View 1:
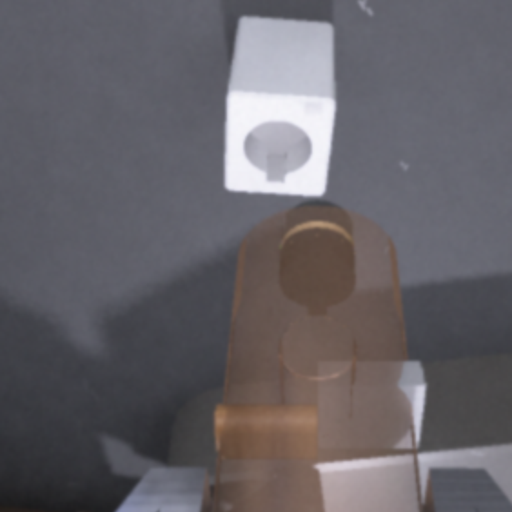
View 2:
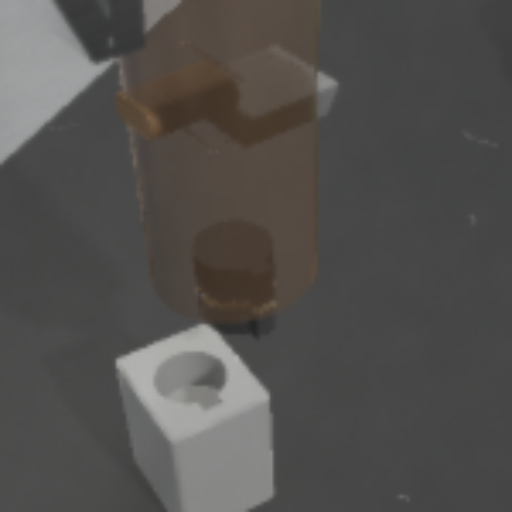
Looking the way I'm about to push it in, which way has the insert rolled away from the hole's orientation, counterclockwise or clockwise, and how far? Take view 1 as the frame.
Counterclockwise, 5°.

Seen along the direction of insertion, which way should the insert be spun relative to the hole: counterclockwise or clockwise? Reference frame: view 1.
It should be spun clockwise.

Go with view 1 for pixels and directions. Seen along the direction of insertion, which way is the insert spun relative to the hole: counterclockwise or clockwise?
It's spun counterclockwise.

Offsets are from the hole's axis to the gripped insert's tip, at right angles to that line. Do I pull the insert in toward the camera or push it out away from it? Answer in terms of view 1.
Pull it in toward the camera, 3.2 mm.

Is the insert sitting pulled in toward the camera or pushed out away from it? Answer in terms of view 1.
Pushed out away from the camera, 3.2 mm.

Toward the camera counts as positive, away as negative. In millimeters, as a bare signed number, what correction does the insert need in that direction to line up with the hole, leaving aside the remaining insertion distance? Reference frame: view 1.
3.2

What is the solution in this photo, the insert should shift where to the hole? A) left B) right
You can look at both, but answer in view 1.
A
